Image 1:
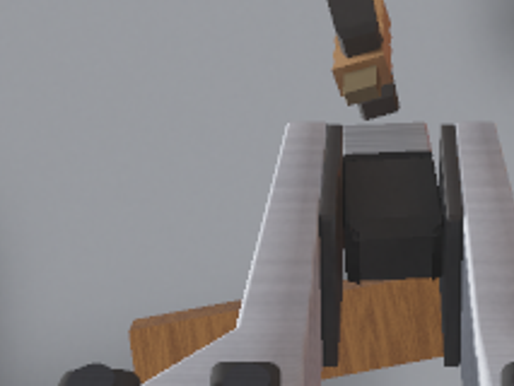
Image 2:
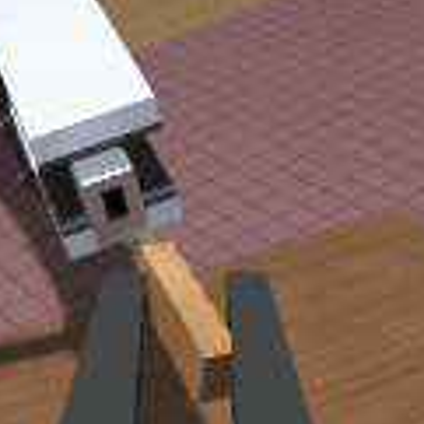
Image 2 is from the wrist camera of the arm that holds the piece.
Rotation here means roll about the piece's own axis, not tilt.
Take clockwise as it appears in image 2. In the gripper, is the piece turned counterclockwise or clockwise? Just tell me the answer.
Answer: Clockwise
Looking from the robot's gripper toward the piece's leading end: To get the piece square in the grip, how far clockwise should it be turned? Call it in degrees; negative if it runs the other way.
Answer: -6
